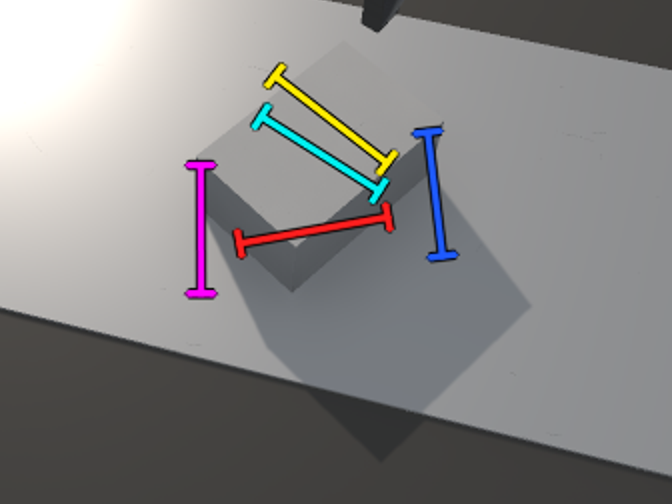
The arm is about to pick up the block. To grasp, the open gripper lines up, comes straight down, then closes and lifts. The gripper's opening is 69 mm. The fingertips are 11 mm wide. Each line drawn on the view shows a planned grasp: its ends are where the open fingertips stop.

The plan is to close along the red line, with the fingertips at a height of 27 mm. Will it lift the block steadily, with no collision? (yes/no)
no
